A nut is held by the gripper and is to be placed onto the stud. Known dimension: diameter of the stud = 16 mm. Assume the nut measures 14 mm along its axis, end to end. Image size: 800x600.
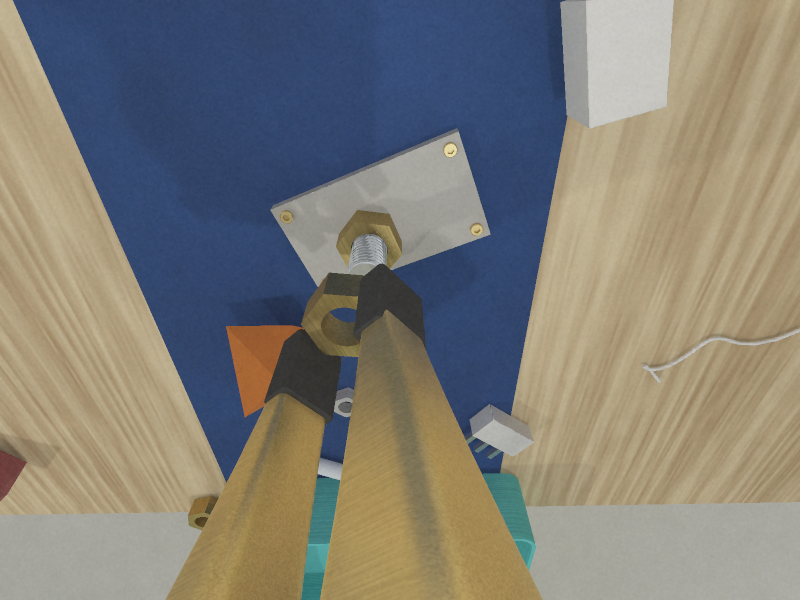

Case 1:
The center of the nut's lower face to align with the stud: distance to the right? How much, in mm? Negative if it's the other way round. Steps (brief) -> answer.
Leading end at (349, 304), stud at (366, 279)
Gap along the axis ≈ 18.0 mm
Pushed straight on, it lands at (353, 278)
Its miss has a component of 12.6 px to the left
Scale that way ≈ 2.54 px/mm
Offset = 12.6 / 2.54 = 5.0 mm
Answer: 5.0
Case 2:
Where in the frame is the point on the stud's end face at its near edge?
(368, 263)
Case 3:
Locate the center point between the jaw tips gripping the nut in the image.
(350, 321)
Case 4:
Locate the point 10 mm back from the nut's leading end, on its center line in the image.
(346, 321)
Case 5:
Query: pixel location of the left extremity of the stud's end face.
(347, 276)
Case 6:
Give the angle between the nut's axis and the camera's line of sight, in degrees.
35
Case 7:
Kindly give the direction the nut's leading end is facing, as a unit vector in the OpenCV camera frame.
[-0.01, -0.56, 0.83]
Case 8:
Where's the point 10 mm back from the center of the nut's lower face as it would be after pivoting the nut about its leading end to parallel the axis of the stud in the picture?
(346, 321)
